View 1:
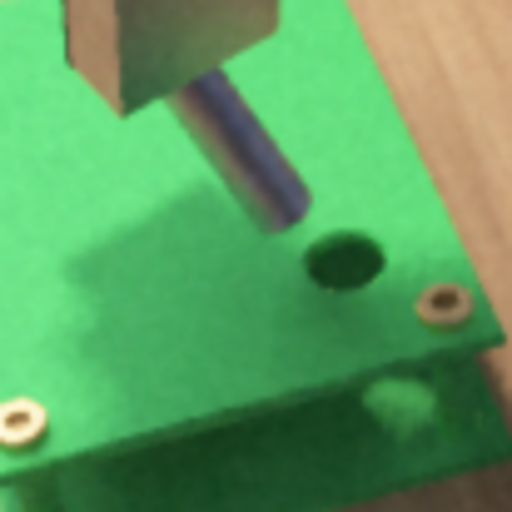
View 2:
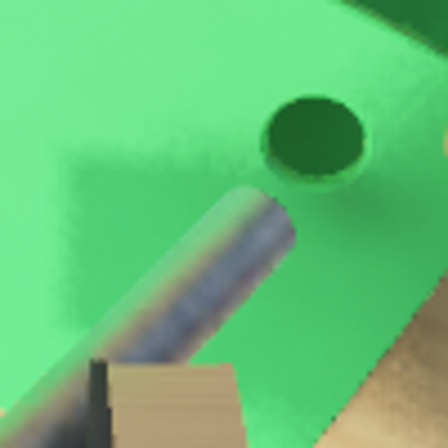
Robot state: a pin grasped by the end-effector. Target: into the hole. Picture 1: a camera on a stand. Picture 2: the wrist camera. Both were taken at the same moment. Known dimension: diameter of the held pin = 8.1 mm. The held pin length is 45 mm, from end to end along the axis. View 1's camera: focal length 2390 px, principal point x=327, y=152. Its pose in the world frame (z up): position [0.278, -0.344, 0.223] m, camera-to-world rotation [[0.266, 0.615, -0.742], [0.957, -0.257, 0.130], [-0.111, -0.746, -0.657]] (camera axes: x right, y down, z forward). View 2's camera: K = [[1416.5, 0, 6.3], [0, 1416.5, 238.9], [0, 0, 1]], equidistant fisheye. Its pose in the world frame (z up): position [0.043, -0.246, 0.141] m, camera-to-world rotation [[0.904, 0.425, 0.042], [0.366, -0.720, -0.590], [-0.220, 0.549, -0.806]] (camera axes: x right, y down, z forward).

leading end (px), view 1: x=290, y=218
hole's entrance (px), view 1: x=346, y=259
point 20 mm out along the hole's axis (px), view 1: x=328, y=135
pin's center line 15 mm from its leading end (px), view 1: x=219, y=121
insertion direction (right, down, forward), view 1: [0.11, 0.75, 0.66]
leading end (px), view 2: x=264, y=217
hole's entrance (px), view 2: x=316, y=143
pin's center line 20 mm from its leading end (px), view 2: x=135, y=350
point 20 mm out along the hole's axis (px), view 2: x=307, y=261
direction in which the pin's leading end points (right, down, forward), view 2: [0.65, -0.58, 0.49]
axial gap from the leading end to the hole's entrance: 7.1 mm
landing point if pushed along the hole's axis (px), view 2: x=269, y=178
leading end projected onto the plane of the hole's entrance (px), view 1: x=297, y=260
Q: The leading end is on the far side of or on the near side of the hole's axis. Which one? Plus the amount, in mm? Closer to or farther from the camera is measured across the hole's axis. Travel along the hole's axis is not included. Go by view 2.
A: far side, 4.4 mm
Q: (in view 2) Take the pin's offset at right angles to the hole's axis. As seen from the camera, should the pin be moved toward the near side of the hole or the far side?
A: near
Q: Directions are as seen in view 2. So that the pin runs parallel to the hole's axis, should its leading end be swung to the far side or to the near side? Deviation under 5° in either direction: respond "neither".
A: far side
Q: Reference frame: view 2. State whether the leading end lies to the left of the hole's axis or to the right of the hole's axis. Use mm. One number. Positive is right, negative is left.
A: -4.2
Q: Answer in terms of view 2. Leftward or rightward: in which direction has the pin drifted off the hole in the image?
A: Leftward
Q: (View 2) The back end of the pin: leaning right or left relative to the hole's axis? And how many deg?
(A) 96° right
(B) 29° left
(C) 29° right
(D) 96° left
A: B
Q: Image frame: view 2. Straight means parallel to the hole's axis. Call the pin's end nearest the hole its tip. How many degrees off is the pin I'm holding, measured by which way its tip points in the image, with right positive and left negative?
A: 29°
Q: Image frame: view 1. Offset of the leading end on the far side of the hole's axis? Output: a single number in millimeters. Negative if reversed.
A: 1.2
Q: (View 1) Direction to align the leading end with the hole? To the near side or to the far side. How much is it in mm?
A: near side, 1.2 mm
